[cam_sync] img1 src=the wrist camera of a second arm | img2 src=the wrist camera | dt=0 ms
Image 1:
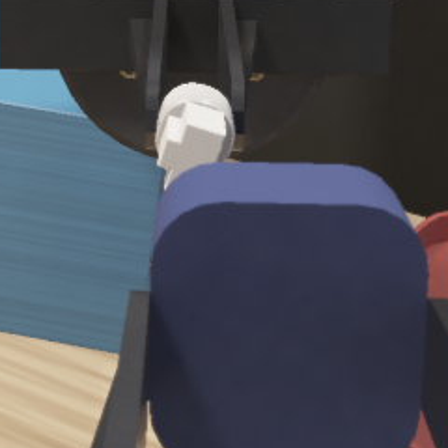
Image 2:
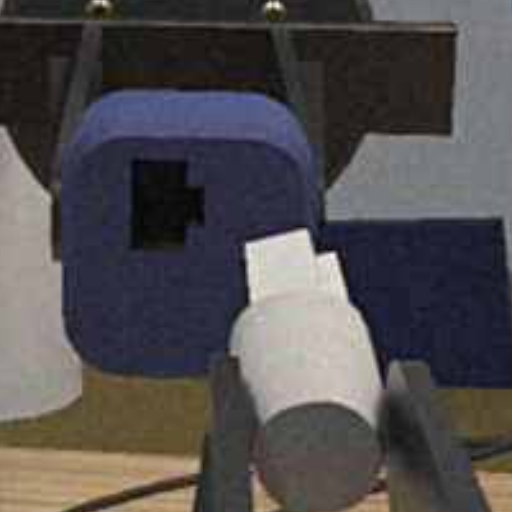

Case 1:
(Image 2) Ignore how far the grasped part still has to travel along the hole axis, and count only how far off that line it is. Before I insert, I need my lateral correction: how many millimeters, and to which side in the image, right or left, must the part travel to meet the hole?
14.6 mm, left
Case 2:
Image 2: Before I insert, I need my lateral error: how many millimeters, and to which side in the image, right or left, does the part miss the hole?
14.6 mm, right
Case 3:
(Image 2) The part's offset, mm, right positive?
14.6 mm
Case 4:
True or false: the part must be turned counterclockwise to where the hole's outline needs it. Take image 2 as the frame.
False
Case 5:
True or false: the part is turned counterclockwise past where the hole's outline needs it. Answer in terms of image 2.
True
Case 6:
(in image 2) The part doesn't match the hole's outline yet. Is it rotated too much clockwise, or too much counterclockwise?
It's rotated too much counterclockwise.
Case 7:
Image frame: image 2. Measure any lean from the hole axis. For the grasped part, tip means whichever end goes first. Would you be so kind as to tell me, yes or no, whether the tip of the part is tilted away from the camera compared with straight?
No
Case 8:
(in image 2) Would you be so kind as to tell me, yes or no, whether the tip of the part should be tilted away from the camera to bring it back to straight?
Yes
